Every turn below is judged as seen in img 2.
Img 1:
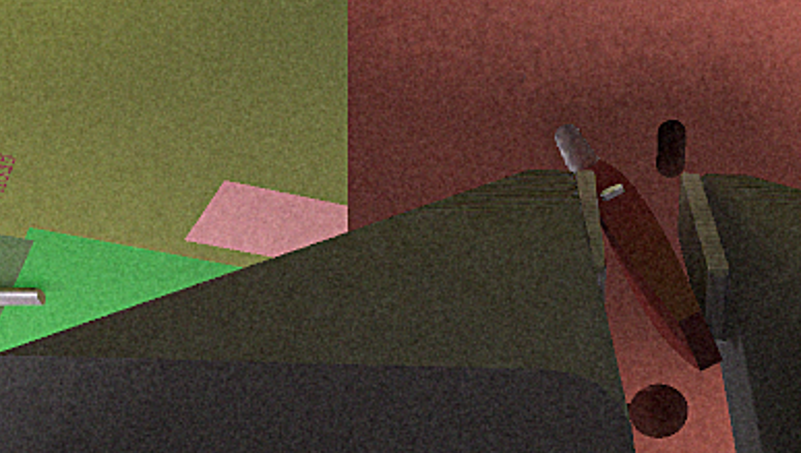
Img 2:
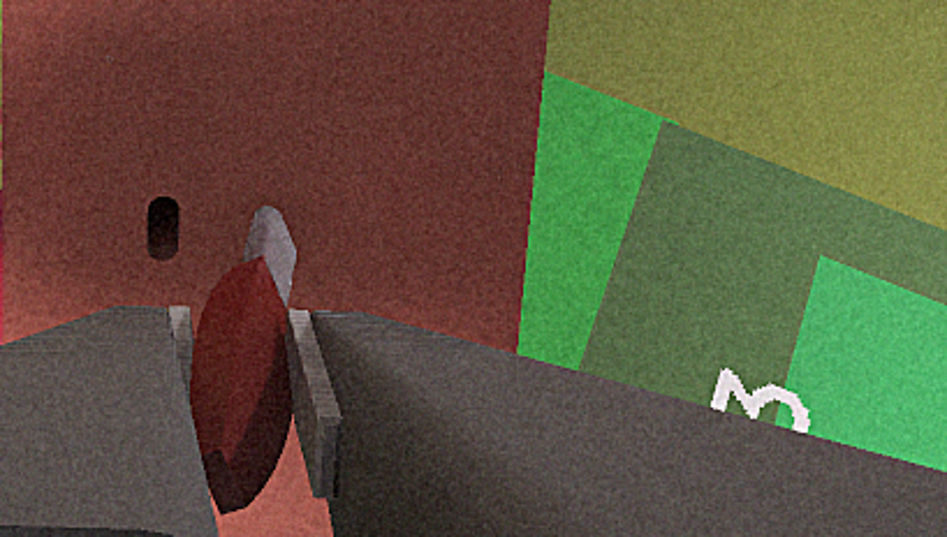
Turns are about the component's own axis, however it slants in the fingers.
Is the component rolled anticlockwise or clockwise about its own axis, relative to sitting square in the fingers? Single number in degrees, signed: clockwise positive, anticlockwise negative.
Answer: -25
